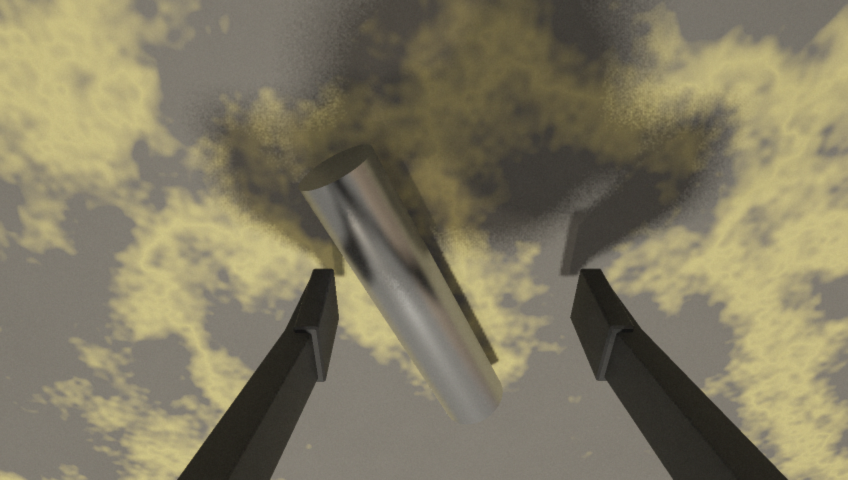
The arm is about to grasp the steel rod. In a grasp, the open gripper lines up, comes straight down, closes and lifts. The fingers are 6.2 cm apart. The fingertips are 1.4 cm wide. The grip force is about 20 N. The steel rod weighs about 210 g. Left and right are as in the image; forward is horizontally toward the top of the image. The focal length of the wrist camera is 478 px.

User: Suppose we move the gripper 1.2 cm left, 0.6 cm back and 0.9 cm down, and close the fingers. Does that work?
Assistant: Yes

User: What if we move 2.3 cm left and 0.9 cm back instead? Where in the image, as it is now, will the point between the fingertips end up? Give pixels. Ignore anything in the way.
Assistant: (369, 320)

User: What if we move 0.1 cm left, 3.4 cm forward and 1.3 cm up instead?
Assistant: (463, 201)

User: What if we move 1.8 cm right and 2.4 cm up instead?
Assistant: (545, 359)
